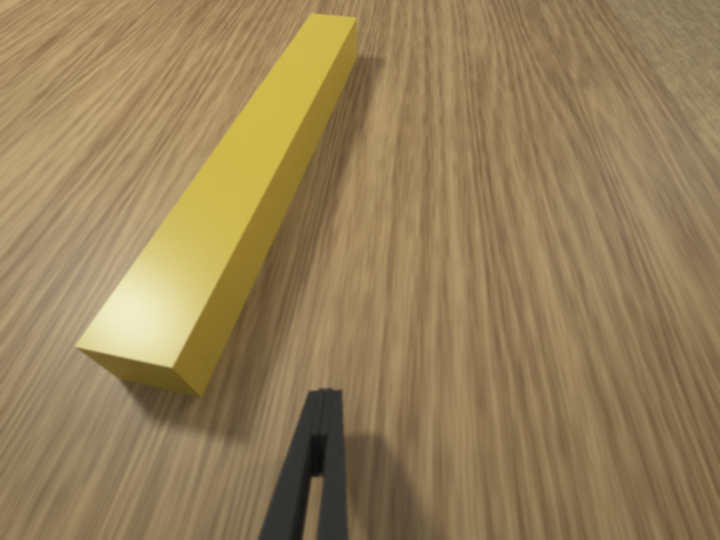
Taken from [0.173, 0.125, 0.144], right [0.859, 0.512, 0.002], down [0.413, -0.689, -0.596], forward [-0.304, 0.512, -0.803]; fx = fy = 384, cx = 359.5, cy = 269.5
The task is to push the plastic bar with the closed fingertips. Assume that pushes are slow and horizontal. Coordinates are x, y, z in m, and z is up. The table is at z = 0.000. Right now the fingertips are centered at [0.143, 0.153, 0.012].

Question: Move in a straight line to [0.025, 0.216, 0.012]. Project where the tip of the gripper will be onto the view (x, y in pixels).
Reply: [202, 181]

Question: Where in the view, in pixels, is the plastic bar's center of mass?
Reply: [274, 141]

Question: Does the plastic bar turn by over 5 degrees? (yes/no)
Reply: yes
